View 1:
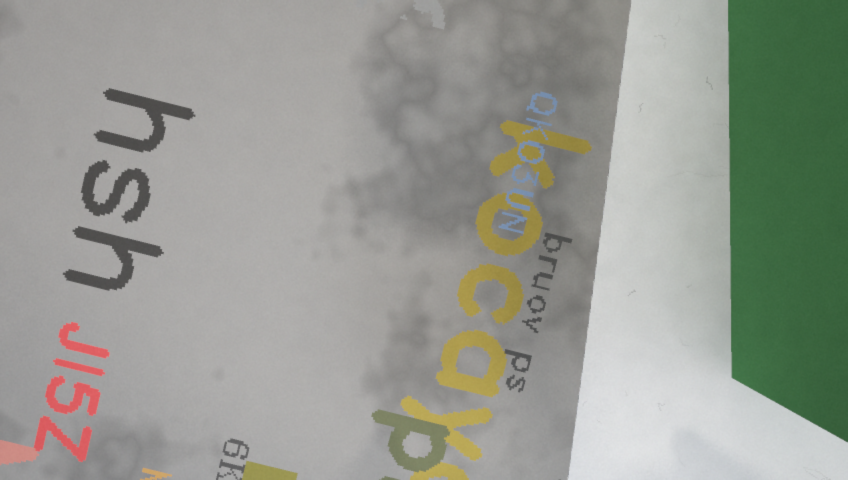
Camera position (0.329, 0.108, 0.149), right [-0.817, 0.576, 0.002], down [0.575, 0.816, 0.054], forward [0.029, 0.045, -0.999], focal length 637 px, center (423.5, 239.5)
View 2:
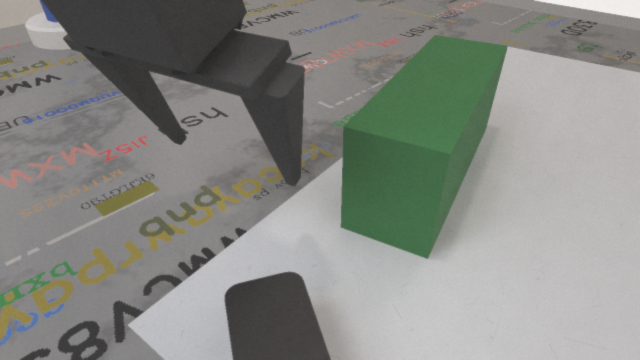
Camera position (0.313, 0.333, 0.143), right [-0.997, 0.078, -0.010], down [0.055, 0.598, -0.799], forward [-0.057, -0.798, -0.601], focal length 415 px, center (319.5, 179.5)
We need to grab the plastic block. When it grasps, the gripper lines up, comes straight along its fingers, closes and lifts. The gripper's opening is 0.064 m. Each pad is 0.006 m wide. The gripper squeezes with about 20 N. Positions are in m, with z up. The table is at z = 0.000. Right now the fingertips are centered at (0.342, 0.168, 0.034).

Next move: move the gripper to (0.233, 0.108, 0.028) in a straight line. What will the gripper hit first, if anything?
The plastic block
